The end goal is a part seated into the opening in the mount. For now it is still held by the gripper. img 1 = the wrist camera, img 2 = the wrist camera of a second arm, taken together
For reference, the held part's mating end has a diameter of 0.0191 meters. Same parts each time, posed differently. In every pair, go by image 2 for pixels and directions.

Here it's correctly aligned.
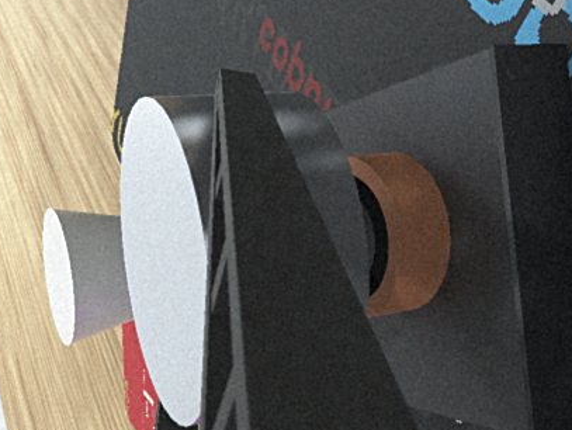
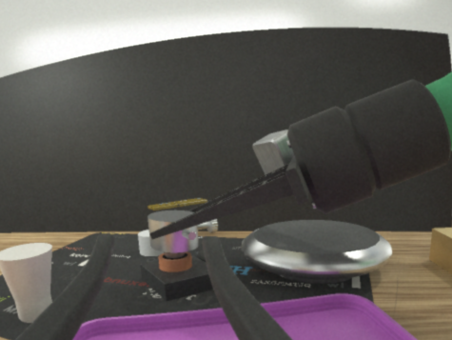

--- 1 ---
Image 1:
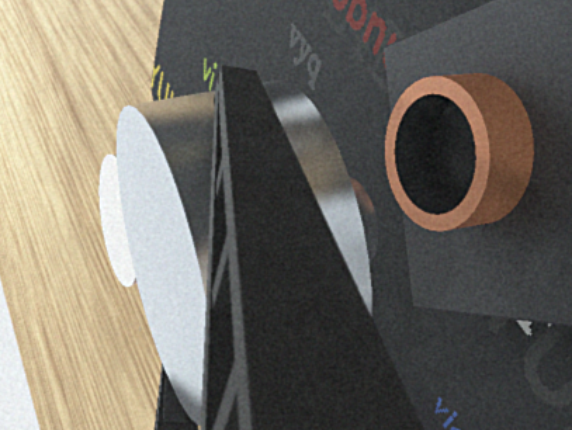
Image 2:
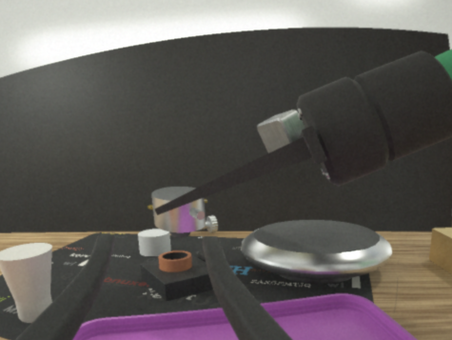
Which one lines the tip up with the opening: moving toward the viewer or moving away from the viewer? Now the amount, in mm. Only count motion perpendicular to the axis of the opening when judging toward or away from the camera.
7 mm away
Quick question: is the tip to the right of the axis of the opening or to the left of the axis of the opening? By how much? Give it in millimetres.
5 mm right
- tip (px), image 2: [180, 234]

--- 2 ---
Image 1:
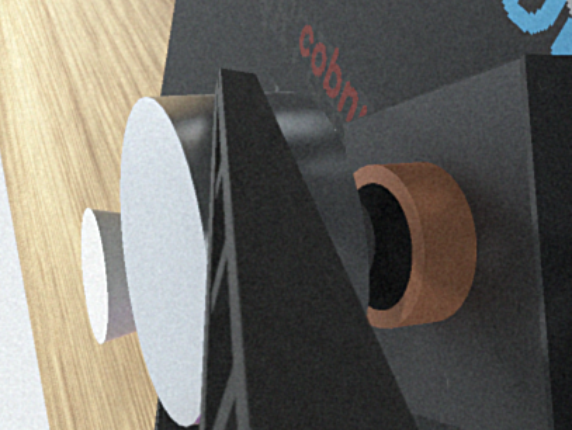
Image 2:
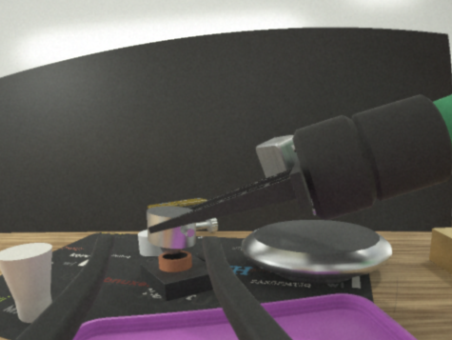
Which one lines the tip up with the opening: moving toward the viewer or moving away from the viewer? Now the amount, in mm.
1 mm toward
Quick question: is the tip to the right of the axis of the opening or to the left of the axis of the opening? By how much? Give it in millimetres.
2 mm left
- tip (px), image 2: [171, 251]

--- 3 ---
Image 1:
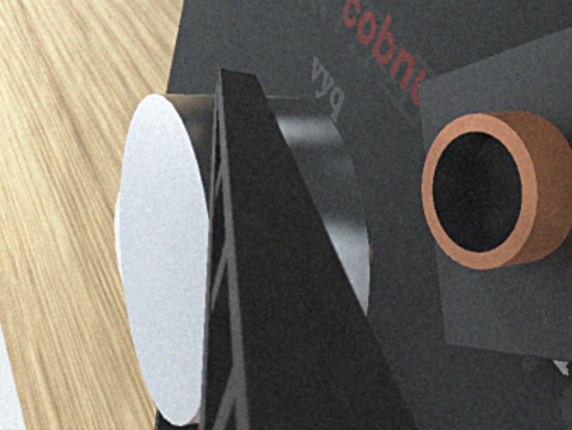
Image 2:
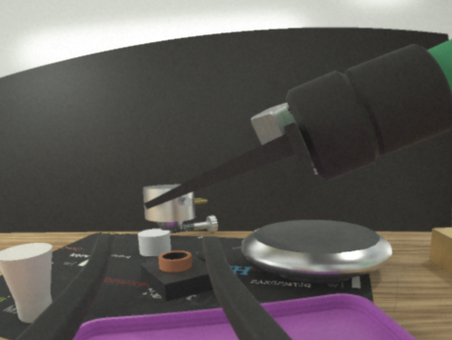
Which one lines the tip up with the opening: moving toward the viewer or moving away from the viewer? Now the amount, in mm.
7 mm away
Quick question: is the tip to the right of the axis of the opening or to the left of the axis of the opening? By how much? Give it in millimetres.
2 mm left
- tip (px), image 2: [170, 228]

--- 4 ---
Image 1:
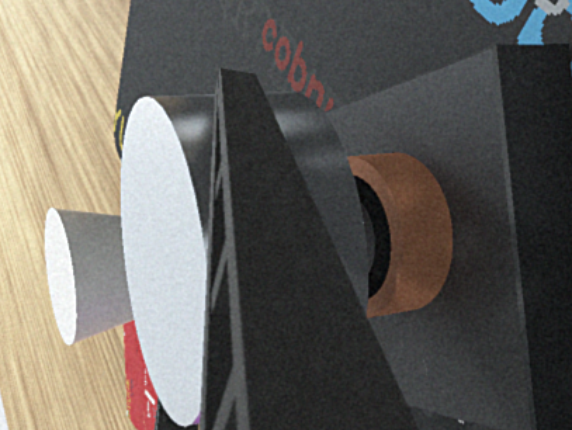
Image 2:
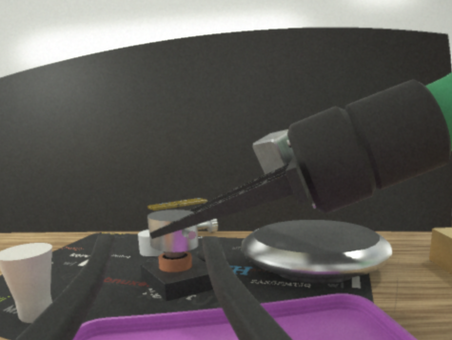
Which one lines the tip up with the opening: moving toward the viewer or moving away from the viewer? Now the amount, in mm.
0 mm
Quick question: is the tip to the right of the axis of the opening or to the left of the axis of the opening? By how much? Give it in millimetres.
0 mm
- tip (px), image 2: [174, 254]
